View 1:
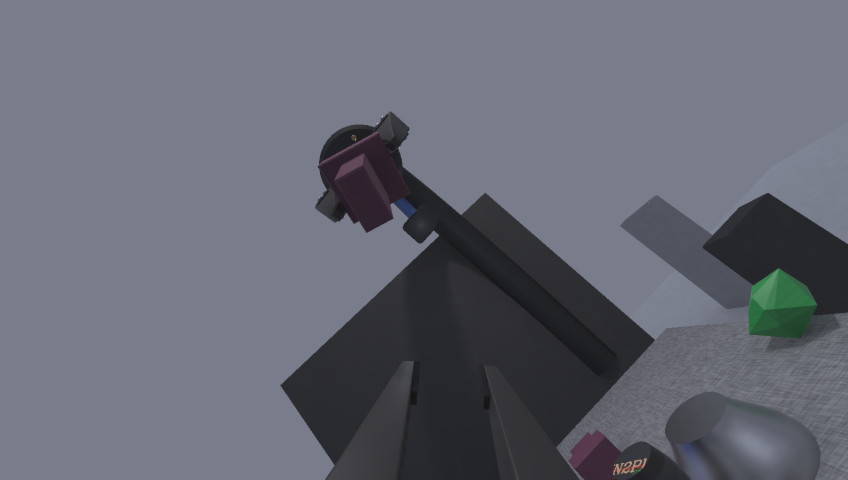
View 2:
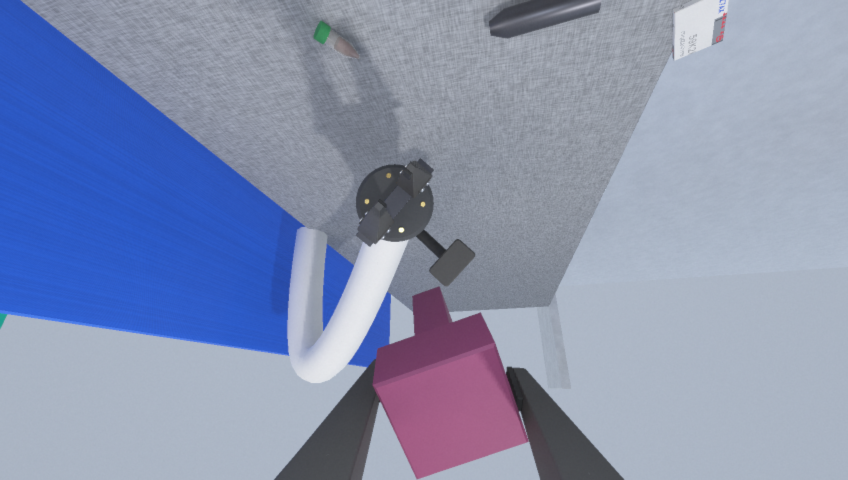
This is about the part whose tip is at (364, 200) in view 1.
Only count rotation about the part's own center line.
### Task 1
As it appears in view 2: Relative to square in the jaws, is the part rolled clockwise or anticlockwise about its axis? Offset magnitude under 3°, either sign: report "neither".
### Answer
anticlockwise
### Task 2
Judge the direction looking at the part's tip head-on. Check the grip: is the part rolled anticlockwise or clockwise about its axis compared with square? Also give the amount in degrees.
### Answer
22° clockwise
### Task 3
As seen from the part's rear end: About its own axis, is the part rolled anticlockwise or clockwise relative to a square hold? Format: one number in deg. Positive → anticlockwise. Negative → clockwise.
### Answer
22
